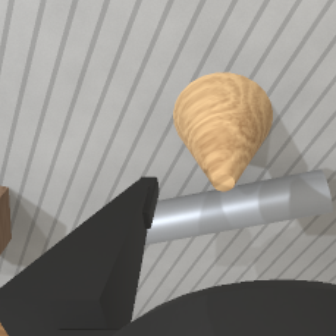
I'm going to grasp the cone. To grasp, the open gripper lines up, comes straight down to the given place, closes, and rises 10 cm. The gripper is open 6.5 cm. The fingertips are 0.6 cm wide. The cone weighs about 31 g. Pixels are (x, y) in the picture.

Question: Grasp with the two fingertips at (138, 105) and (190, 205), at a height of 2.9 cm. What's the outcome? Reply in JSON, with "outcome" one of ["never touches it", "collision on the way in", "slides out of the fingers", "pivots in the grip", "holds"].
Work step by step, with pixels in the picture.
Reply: Way in: clear.
Between the pads: nothing. They close 1.1 cm to the side of it.
Answer: {"outcome": "never touches it"}
